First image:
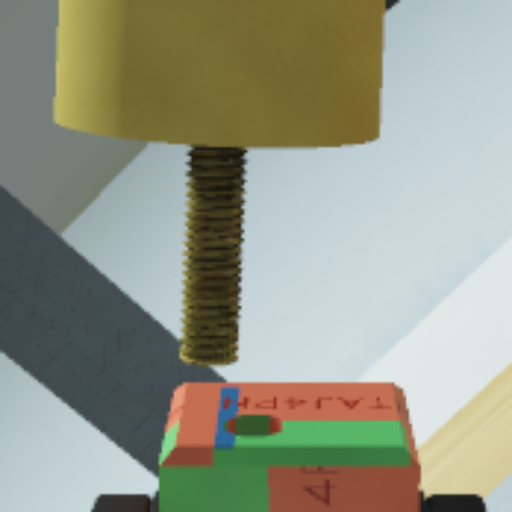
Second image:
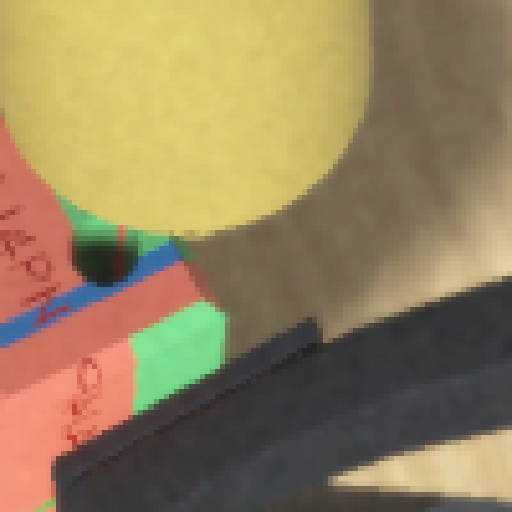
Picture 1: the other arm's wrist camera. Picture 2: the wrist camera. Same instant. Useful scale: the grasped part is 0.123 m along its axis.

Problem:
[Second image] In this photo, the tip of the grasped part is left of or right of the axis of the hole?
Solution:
right
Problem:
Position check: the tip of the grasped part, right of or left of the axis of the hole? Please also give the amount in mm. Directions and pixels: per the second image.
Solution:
right, 7.4 mm
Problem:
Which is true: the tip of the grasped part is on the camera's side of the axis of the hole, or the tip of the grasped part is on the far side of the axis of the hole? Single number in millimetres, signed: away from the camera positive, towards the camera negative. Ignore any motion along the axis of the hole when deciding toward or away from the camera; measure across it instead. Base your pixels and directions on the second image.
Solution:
-0.5
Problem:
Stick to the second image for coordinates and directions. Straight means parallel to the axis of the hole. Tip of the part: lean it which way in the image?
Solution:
Left
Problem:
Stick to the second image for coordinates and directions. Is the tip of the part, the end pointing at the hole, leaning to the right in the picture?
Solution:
Yes
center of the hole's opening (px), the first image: [254, 425]
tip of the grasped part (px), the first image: [208, 359]
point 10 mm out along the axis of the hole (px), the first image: [253, 335]
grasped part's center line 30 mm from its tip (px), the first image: [221, 49]
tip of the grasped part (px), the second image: [191, 207]
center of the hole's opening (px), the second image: [104, 250]
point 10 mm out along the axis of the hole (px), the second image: [107, 191]
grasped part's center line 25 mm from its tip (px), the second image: [182, 40]
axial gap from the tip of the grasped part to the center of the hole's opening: 9.4 mm
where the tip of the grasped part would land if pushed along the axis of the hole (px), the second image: [186, 262]
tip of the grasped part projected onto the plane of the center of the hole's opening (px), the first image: [210, 447]
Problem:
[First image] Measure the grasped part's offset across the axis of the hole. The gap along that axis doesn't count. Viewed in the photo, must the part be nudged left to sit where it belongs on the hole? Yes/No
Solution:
No
